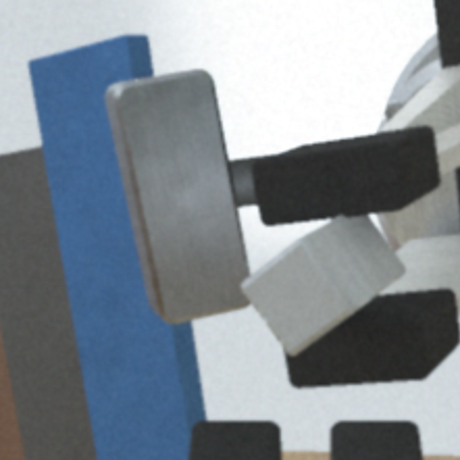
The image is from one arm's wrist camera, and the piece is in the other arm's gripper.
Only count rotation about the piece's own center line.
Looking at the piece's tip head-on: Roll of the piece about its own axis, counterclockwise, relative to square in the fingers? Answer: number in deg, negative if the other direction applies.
28
